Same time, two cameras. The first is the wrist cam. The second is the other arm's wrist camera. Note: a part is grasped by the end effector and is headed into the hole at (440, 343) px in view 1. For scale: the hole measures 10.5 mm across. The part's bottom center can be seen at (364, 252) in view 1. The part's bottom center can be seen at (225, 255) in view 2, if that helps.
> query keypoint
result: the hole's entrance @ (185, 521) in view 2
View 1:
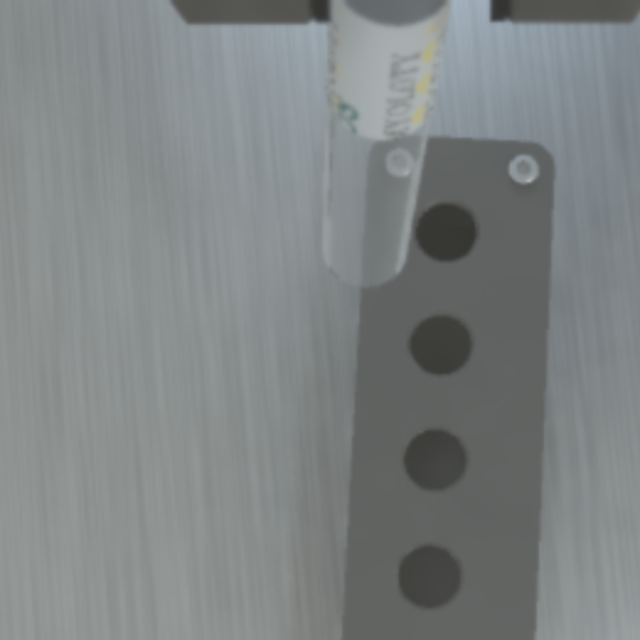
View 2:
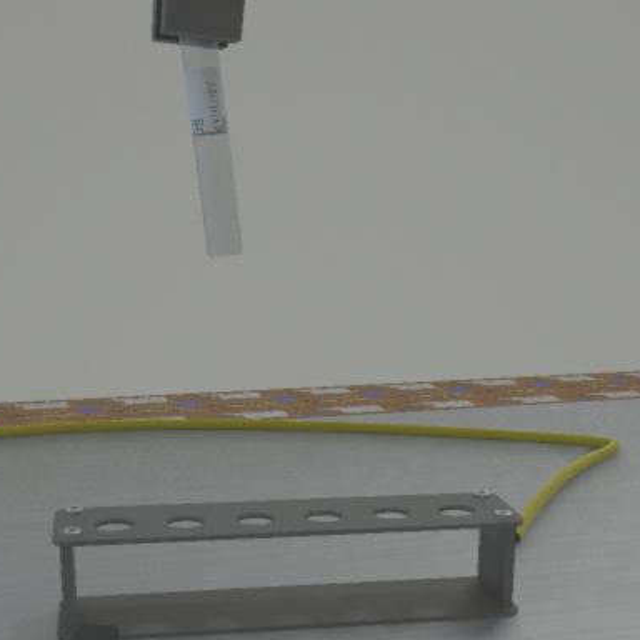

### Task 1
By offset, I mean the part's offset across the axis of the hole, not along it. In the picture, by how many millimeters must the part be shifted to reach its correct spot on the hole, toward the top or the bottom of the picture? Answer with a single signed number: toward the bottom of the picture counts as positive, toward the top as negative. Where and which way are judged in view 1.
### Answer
-11.2 mm

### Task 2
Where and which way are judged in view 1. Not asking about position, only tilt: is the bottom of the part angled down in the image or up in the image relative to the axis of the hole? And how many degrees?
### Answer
Down, 6°

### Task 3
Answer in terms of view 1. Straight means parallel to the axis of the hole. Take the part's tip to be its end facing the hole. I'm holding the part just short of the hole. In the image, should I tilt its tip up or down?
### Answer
Up

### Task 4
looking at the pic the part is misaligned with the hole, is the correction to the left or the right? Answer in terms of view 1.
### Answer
to the right

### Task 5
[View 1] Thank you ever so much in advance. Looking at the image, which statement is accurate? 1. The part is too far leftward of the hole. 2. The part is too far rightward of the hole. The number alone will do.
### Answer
1

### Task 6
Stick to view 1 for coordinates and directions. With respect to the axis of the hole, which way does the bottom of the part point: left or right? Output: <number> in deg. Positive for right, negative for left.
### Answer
-5

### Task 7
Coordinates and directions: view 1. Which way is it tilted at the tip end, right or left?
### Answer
left
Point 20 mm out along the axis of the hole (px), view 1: (442, 307)
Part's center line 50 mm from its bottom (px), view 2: (200, 53)
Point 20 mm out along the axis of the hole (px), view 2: (183, 452)
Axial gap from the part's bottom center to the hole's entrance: 74.5 mm
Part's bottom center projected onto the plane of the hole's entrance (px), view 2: (229, 529)
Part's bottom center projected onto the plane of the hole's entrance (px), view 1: (383, 408)
